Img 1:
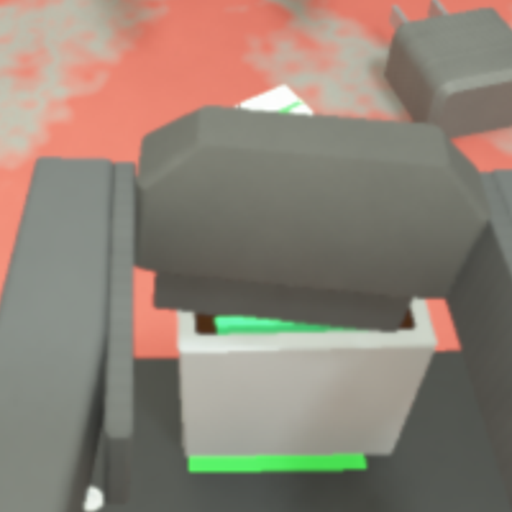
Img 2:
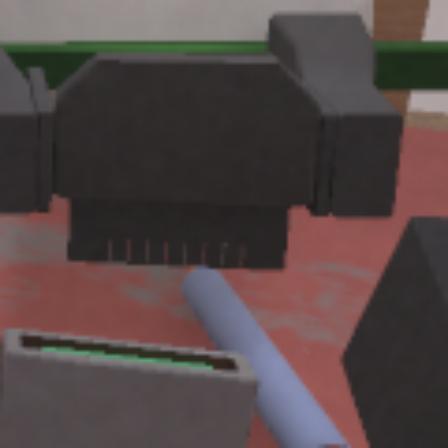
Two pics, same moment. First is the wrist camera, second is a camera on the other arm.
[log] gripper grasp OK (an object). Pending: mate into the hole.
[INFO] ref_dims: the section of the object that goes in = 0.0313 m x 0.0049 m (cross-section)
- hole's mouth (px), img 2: (127, 353)
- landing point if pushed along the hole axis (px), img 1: (267, 355)
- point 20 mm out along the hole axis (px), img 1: (316, 233)
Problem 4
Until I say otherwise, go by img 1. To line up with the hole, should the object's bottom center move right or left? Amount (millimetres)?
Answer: 4 mm right
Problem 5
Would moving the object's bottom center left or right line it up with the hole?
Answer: right
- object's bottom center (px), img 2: (173, 261)
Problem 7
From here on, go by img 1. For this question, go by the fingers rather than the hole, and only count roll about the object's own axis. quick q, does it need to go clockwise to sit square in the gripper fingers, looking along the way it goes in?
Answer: no
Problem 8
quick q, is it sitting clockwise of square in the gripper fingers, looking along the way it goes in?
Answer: yes
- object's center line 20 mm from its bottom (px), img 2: (181, 132)
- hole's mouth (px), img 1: (302, 316)
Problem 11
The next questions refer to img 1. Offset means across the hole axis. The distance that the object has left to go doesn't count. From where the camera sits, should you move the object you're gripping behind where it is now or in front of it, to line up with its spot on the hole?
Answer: Behind
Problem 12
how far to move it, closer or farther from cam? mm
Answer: farther, 7 mm
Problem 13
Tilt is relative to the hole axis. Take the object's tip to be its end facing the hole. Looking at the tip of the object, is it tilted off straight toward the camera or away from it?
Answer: Toward
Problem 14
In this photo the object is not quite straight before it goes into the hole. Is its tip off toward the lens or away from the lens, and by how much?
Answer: Toward the lens, 3°
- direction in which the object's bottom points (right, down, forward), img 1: [-0.02, 0.70, 0.71]
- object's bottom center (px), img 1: (273, 306)
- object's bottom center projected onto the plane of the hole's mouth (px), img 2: (160, 341)
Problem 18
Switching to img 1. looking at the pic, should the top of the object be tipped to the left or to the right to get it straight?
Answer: left
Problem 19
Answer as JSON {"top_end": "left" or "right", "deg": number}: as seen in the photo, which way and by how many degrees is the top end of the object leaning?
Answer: {"top_end": "right", "deg": 5}
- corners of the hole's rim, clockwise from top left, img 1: (193, 303), (408, 297), (417, 329), (194, 335)
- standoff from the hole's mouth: 13 mm
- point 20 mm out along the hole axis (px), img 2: (147, 225)
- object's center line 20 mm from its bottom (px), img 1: (301, 205)
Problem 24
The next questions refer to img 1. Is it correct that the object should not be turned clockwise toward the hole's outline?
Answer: Yes
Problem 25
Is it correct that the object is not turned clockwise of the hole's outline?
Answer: No
